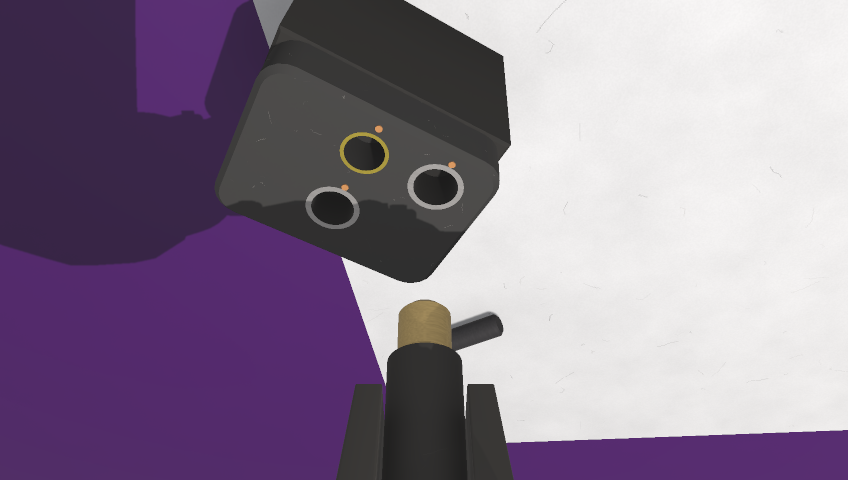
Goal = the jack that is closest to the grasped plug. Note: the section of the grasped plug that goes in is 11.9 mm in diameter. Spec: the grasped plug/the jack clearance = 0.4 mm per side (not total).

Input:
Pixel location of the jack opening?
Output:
(435, 187)
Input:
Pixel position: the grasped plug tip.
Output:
(424, 310)
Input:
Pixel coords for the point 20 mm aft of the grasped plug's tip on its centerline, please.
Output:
(424, 388)
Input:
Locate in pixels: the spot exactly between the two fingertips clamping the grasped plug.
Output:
(424, 420)
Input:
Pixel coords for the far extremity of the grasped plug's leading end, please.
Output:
(423, 321)
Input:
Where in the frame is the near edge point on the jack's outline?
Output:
(436, 169)
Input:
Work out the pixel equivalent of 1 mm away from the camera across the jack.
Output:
2.9
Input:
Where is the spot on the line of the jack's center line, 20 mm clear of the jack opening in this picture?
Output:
(432, 233)
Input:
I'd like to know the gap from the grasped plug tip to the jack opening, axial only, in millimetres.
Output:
45
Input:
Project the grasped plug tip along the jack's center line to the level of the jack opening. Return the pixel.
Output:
(433, 190)
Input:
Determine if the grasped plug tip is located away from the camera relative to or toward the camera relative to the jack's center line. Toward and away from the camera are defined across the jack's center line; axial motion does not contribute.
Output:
away
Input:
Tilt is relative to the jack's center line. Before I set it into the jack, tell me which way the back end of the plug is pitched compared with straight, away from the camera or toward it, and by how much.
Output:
Away from the camera by 5°
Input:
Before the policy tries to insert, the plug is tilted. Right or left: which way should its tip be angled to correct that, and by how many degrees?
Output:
Right, 3 degrees
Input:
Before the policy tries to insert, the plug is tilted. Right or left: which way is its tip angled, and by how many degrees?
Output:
Left, 3 degrees
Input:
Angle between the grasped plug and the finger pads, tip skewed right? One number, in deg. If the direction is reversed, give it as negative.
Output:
0
